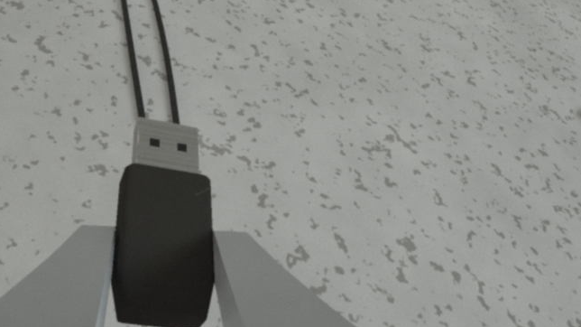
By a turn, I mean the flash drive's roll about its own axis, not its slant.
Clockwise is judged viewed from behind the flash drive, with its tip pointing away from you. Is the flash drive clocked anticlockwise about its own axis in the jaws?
No
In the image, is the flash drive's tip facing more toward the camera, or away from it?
Away
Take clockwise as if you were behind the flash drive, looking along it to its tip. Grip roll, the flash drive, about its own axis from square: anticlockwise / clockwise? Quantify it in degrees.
Clockwise, 12°
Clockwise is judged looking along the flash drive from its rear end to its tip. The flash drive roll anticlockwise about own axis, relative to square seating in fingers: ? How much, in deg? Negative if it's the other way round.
-12
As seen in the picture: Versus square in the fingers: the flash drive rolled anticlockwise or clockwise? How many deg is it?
Clockwise, 12°
